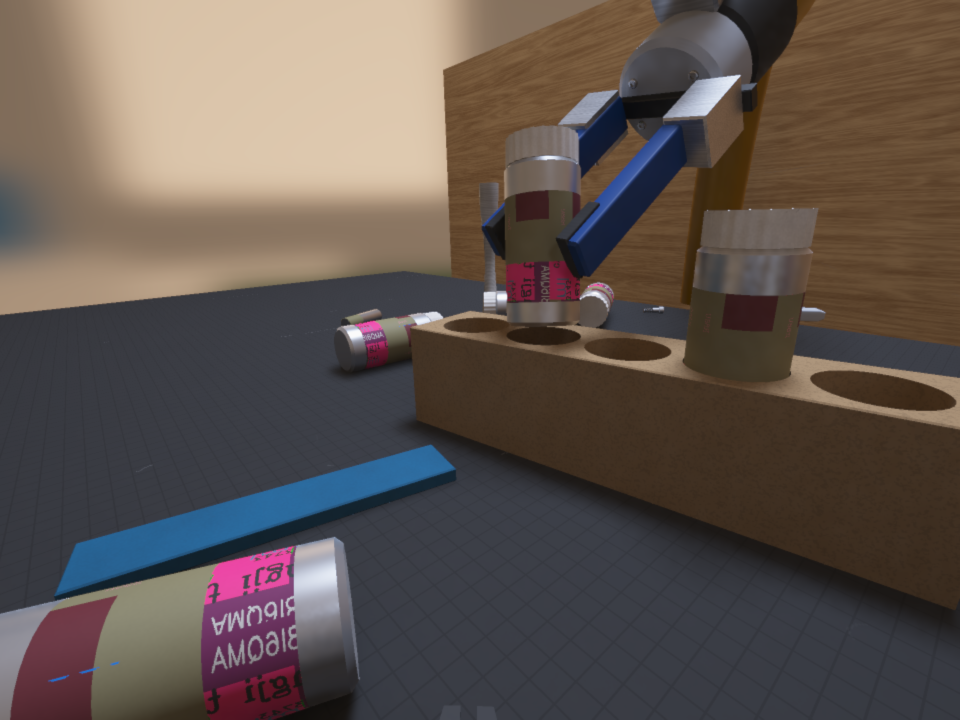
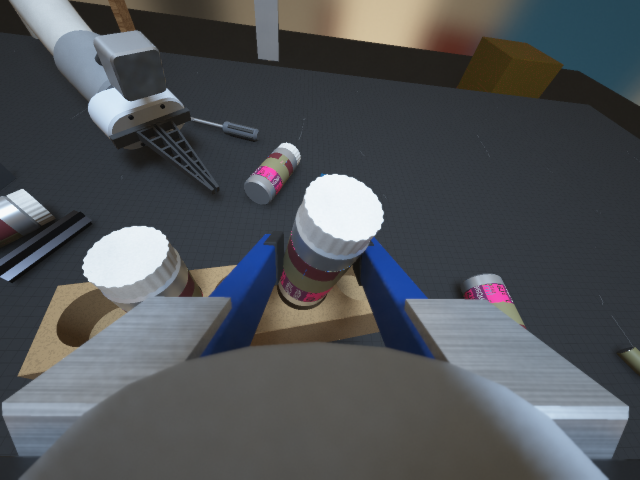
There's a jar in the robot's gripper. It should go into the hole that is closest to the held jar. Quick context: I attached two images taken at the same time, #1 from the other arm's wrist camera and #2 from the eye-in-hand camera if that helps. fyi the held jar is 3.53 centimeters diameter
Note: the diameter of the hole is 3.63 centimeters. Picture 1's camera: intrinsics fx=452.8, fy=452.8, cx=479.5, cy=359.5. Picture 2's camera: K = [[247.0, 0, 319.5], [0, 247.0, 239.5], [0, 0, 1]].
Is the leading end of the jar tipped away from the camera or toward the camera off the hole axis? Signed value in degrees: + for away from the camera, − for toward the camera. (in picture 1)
-10.2

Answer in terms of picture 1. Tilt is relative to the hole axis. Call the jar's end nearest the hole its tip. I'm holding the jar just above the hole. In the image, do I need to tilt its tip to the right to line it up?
No

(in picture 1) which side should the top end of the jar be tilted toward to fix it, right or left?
right
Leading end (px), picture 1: (543, 324)
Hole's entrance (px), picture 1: (543, 335)
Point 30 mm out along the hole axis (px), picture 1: (544, 273)
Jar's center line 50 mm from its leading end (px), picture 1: (542, 219)
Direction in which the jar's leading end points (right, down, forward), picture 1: [0.03, 0.99, 0.13]
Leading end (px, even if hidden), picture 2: (303, 281)
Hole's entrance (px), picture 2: (302, 285)
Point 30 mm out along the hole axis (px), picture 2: (305, 262)
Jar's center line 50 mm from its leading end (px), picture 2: (322, 247)
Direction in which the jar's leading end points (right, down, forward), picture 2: [-0.25, 0.50, 0.83]
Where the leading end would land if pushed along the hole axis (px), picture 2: (302, 284)
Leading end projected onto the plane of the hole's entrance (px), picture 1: (542, 335)
